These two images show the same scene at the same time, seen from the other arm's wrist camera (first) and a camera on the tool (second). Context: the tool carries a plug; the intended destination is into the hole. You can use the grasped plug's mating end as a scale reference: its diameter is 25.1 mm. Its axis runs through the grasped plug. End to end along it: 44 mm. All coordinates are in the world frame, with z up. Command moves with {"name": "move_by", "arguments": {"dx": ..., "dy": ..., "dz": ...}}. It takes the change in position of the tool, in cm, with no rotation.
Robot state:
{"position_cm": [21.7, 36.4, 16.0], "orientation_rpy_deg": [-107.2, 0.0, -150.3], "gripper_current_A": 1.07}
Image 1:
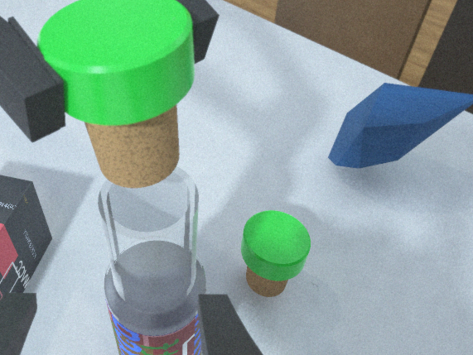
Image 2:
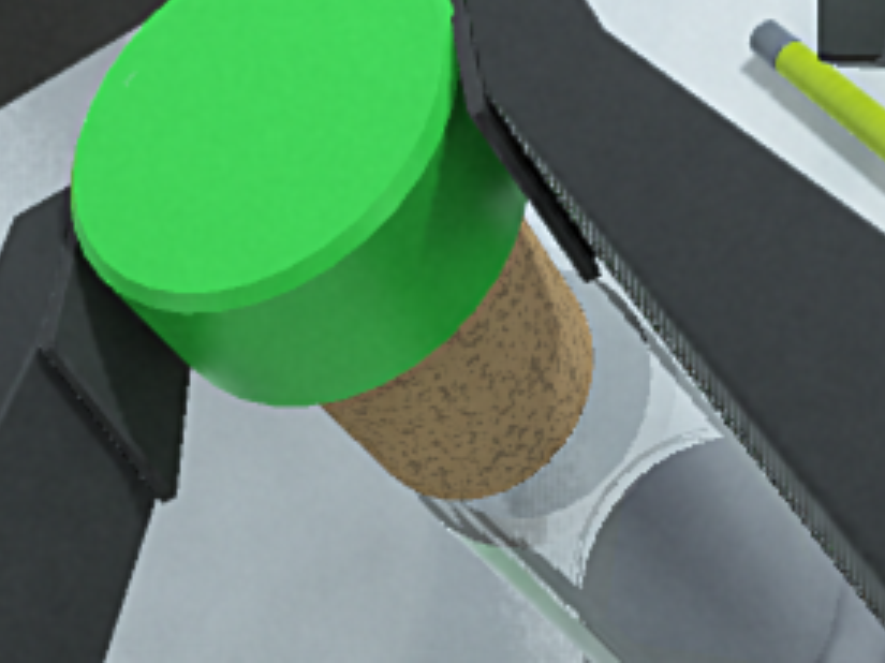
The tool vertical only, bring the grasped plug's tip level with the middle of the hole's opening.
{"name": "move_by", "arguments": {"dx": 0.0, "dy": 0.0, "dz": -1.3}}
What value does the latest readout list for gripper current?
1.07 A
